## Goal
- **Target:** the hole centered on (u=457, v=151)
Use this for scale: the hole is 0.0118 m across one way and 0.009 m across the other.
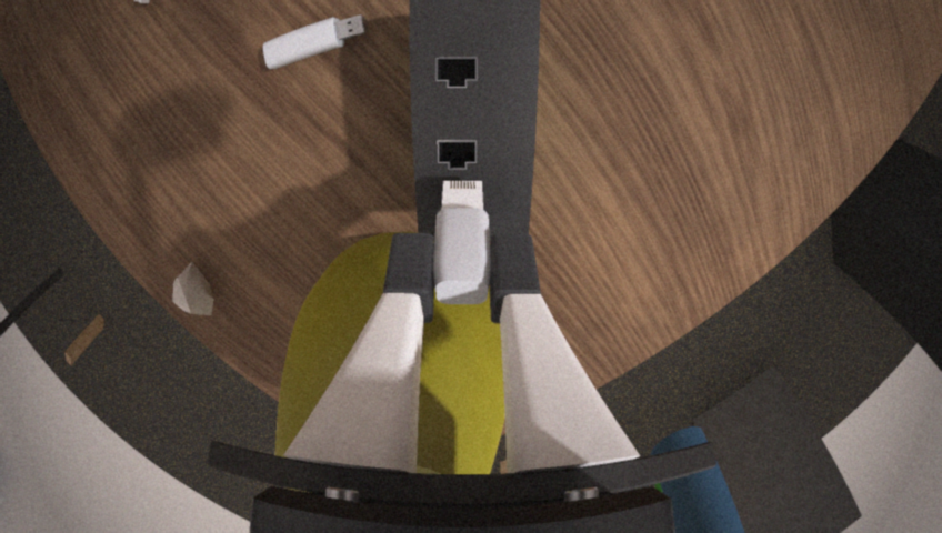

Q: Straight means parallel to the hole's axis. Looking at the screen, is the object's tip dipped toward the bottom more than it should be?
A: No

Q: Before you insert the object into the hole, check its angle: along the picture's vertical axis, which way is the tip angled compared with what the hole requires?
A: Up

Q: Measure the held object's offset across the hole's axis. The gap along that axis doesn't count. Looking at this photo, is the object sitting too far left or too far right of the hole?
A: It's sitting too far right.

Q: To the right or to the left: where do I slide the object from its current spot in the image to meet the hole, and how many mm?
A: To the left, 2 mm

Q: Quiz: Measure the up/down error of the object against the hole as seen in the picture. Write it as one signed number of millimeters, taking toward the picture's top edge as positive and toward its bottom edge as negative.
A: -10 mm

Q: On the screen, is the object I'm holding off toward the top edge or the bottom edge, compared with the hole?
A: bottom

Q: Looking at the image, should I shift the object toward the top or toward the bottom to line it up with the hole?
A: Shift it toward the top of the image.
